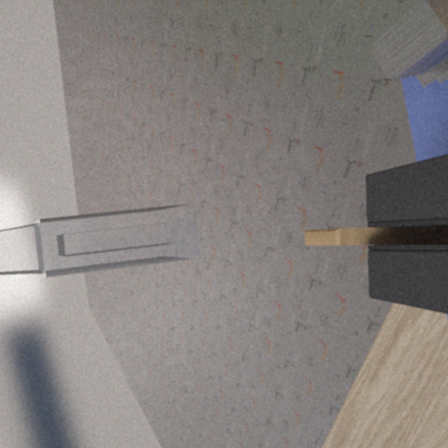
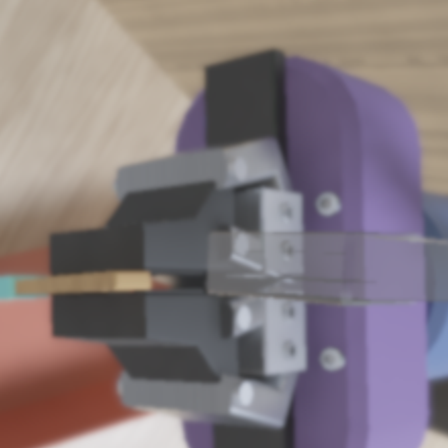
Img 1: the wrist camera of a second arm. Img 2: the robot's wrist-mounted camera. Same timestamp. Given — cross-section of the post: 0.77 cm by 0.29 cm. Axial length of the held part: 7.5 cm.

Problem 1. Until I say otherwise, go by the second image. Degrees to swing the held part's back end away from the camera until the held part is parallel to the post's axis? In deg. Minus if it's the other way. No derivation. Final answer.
0
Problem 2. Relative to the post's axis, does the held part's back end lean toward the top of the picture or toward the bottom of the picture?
down
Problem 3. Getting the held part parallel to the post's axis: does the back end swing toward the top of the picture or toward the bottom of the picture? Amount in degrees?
up, 5°
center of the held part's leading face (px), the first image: (178,232)
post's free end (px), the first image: (319,237)
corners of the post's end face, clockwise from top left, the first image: (304,232), (335,231), (335,242), (305,242)
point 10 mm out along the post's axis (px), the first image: (268,238)
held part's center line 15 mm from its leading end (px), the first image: (92,241)
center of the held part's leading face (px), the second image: (242,262)
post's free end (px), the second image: (133,280)
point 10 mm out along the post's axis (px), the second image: (170,277)
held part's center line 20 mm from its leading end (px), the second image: (356,267)
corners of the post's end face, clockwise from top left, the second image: (117,274), (149,274), (149,285), (117,286)
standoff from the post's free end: 26.8 mm
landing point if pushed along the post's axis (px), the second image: (133,271)
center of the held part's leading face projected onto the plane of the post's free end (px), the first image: (318,229)
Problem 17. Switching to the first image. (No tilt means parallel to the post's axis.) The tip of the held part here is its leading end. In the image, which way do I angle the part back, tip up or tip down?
Tip down
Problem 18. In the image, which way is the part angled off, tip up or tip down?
Tip up
